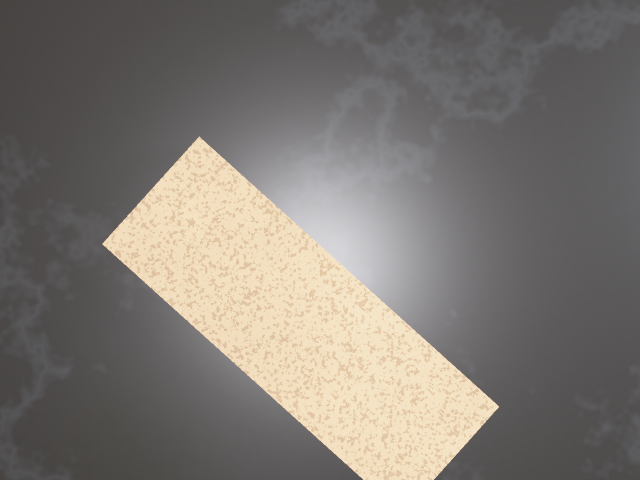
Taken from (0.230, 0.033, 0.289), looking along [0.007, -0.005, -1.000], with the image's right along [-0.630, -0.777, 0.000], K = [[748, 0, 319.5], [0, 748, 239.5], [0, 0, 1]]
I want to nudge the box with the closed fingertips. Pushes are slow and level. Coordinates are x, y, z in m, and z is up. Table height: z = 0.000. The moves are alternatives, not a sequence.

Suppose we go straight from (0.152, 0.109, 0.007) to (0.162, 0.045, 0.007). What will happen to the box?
It slides, and turns counterclockwise by about 25° (seen from above).

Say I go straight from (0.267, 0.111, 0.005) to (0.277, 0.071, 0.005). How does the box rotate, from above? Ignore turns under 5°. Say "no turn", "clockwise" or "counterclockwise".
clockwise

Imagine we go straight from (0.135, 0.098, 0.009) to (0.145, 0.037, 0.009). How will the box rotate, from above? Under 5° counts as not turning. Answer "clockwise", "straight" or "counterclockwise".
counterclockwise

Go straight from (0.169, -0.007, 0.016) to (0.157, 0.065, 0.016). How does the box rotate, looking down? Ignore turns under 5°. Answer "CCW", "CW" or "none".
CW

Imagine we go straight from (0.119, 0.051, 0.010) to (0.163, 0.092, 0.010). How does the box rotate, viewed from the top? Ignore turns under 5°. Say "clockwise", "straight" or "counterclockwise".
clockwise

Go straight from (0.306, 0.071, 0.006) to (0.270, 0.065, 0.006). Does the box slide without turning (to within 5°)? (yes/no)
yes

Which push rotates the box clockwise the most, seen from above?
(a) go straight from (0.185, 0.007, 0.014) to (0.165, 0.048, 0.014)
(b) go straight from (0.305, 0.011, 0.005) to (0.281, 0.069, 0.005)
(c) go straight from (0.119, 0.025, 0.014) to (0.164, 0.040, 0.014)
(a)

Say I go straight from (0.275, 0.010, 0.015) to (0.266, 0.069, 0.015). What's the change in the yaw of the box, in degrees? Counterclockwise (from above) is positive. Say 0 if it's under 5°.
27

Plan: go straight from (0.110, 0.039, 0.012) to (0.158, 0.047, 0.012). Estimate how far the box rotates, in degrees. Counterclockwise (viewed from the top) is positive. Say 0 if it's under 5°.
0

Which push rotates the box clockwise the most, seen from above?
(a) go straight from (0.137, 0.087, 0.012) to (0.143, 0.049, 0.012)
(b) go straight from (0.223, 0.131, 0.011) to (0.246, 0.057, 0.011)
(b)
